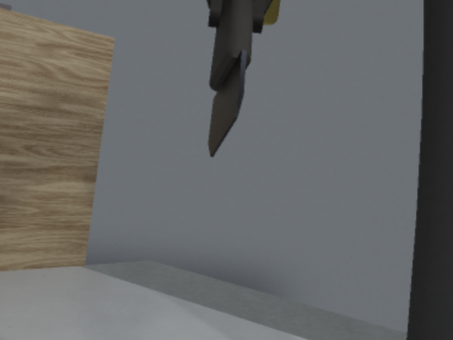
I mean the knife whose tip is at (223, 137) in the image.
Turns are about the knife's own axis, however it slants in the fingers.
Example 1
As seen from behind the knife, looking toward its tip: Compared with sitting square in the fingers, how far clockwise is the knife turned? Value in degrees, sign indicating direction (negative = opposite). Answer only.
-18
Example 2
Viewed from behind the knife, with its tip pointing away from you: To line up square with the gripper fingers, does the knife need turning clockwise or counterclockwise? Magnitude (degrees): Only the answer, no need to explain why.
18° clockwise
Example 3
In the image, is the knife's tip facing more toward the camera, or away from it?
toward
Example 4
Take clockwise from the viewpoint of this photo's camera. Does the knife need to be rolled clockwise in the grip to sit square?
no
